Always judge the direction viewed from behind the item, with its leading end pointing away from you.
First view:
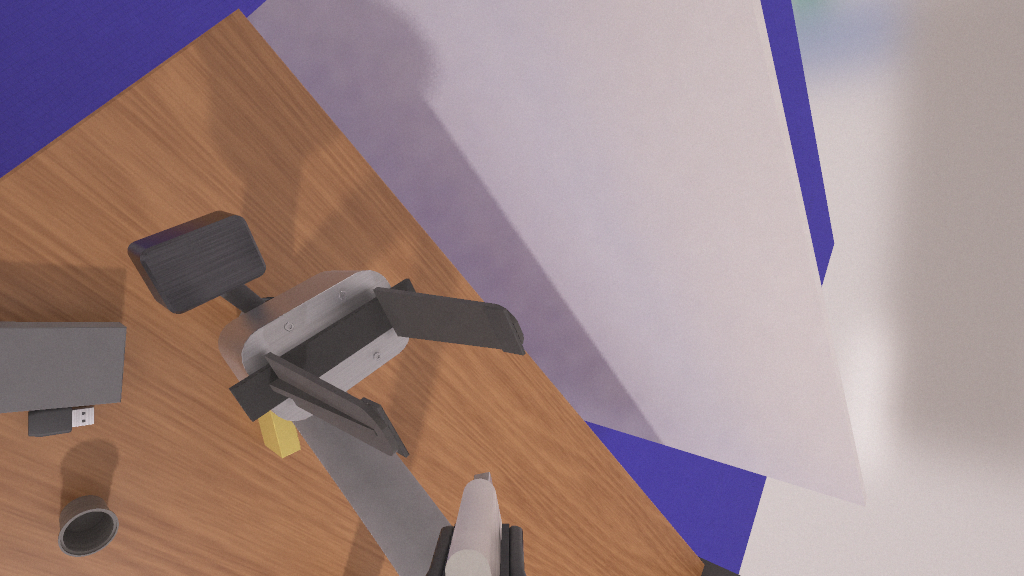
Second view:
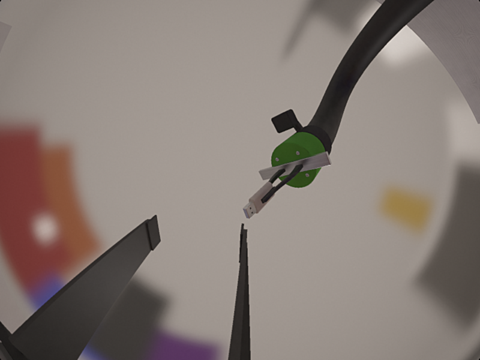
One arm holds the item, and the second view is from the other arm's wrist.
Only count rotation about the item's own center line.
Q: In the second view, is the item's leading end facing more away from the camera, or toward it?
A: Toward
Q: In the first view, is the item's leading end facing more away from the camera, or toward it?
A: Away
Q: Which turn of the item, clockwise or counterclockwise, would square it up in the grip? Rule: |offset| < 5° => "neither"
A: Clockwise
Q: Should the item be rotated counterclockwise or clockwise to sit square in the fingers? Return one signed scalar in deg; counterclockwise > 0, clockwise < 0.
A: -11
